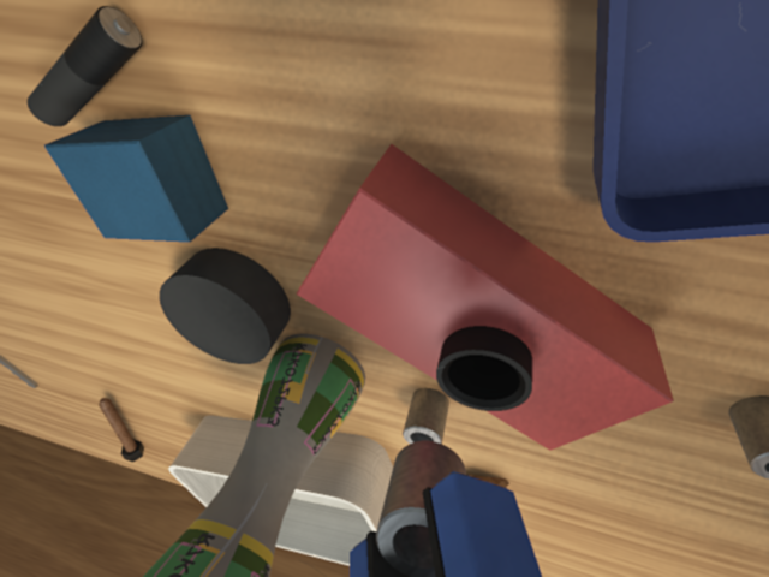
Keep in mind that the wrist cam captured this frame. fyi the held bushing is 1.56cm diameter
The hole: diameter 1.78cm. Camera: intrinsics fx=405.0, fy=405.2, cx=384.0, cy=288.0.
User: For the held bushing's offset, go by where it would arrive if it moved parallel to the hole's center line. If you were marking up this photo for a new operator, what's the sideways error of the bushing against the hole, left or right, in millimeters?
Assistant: Left, 8.5 mm
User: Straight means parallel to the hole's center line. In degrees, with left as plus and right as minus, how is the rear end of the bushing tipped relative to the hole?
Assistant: -4°
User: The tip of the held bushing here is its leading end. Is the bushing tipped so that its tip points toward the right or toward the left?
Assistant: Its tip points toward the left.
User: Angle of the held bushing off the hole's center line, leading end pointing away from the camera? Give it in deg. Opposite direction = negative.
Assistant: +24
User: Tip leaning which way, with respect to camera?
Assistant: Away from the camera.
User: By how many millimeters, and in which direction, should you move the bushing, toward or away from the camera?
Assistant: 2.8 mm toward the camera
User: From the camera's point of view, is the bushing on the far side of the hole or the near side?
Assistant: The far side
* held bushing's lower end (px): x=429, y=471
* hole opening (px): x=482, y=382
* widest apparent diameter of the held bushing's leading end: 74 px
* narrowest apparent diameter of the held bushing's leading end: 59 px
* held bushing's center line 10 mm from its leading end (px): x=424, y=508
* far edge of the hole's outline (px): x=478, y=403
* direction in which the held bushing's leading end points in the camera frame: [0.20, -0.28, 0.94]
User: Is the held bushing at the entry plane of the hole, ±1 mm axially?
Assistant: no
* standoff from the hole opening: 24.2 mm
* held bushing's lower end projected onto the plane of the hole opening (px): x=447, y=382
